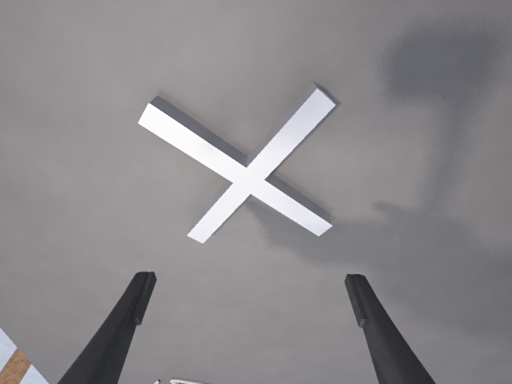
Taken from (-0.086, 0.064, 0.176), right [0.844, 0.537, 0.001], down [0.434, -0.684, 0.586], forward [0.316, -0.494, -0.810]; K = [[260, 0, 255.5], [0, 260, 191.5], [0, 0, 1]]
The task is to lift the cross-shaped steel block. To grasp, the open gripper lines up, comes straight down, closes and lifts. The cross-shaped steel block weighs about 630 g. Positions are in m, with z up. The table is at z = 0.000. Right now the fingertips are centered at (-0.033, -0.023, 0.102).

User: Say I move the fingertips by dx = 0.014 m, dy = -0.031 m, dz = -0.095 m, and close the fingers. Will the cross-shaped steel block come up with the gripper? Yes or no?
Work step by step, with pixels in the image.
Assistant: Open fingertips: (194, 203) and (299, 204)
Their height above the table: 0.007 m
Way in: a finger hits the cross-shaped steel block at (303, 209).
Answer: No

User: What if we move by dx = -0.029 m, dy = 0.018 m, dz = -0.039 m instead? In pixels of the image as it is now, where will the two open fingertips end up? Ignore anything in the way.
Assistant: (137, 173) and (308, 175)

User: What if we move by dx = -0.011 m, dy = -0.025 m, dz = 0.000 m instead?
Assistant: (117, 294) and (293, 296)

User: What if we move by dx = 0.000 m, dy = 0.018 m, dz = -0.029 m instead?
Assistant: (185, 209) and (354, 211)

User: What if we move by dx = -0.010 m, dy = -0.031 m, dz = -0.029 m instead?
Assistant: (137, 255) and (283, 257)
